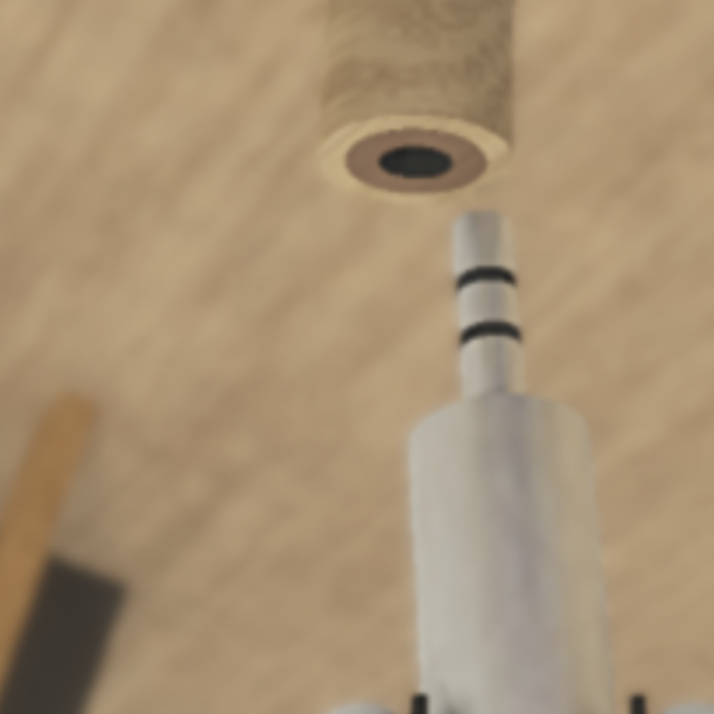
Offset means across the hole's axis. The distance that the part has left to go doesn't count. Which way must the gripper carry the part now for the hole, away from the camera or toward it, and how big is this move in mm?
Toward the camera, 5 mm.
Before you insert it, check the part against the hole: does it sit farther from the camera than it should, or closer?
Farther
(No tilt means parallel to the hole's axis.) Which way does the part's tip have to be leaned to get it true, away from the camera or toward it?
Toward
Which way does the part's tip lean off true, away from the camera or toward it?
Away
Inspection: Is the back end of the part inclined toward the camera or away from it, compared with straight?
The back end is inclined 7.2° toward the camera.
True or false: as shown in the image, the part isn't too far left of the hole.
True
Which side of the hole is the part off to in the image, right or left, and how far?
Right, 4 mm
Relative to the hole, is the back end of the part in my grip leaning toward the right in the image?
Yes
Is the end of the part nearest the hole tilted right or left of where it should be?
left
